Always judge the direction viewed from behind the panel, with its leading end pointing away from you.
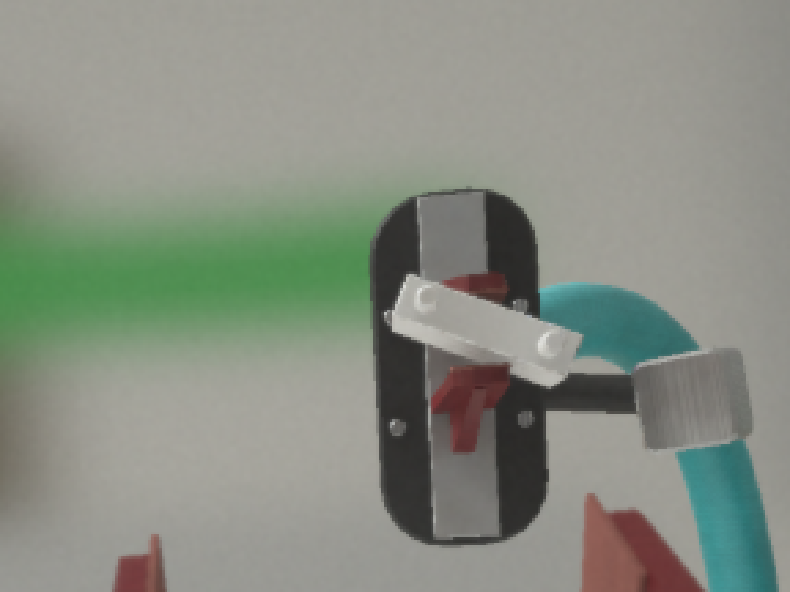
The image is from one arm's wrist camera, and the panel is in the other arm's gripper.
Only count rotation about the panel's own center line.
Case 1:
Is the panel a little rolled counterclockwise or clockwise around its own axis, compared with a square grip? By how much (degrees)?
Counterclockwise, 25 degrees
